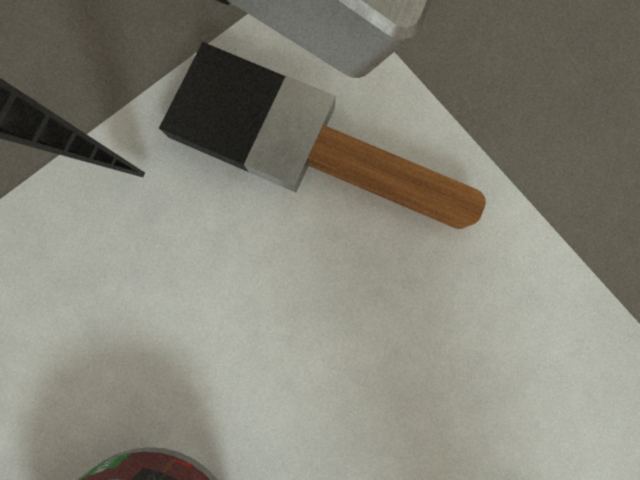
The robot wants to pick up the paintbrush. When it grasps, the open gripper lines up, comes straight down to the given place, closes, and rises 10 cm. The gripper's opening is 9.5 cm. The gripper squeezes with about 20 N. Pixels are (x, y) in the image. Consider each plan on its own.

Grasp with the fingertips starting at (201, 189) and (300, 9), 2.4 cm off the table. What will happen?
The fingers miss it, and close on air.

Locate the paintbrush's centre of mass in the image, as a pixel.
(301, 139)

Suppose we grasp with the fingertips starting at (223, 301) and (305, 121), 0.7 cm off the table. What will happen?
A finger hits the paintbrush on the way in.

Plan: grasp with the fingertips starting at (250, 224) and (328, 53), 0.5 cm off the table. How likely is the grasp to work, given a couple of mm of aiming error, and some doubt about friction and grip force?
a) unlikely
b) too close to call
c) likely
c
